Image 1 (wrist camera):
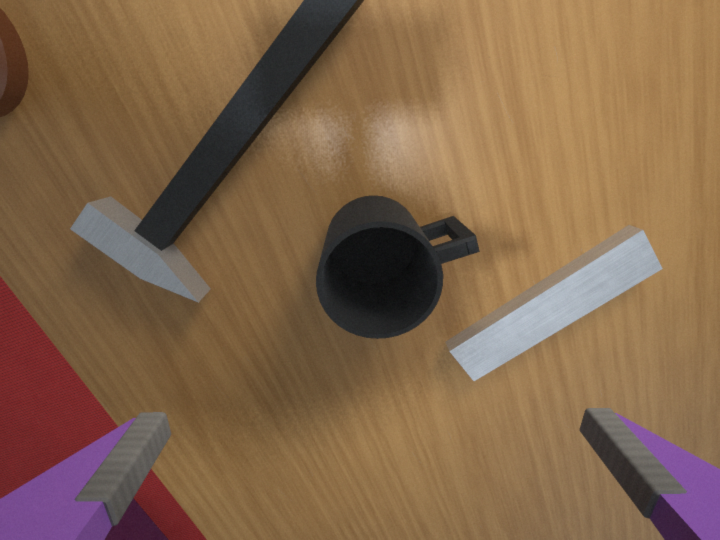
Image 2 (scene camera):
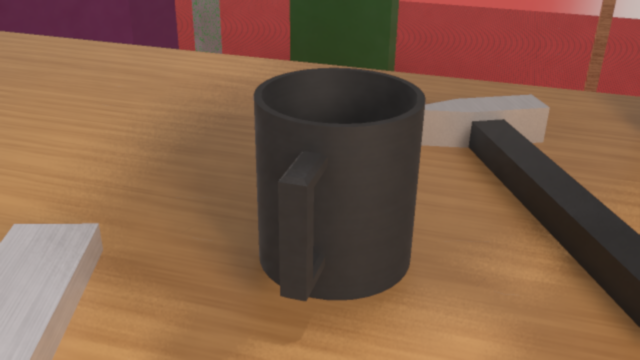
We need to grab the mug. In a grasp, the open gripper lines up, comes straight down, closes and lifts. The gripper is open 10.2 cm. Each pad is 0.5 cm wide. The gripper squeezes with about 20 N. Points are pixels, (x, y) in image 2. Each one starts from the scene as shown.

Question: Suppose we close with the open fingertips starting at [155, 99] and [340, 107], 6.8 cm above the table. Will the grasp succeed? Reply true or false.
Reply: false

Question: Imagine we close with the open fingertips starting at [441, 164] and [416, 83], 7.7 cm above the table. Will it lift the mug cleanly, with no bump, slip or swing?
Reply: No.

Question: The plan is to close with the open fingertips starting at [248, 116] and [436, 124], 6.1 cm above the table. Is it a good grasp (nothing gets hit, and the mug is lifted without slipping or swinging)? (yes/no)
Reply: no

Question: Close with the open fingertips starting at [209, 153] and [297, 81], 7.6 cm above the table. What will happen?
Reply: A finger catches its edge, and pushes it aside.

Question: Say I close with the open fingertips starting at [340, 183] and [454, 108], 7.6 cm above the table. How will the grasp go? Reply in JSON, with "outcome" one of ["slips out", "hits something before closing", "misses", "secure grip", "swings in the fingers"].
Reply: {"outcome": "slips out"}

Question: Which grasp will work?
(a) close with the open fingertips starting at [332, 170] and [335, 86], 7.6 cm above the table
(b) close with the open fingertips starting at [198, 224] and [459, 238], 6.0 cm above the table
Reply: (a)

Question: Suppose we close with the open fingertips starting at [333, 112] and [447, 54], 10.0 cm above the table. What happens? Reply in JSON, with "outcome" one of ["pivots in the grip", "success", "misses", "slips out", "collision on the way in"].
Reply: {"outcome": "misses"}

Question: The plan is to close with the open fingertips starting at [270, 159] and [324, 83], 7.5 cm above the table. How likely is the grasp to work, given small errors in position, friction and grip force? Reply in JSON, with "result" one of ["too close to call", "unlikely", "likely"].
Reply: {"result": "too close to call"}
